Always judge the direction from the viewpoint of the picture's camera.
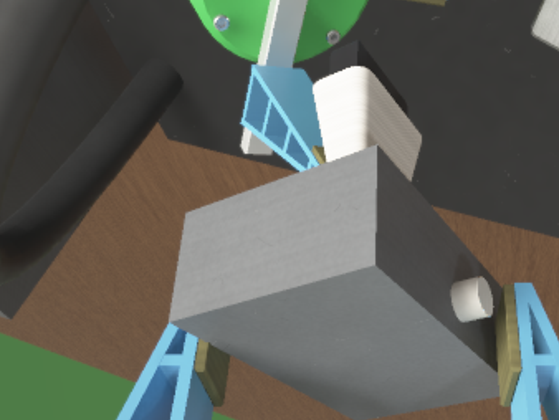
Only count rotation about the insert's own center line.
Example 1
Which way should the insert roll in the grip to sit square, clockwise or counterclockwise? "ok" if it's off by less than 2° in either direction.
clockwise
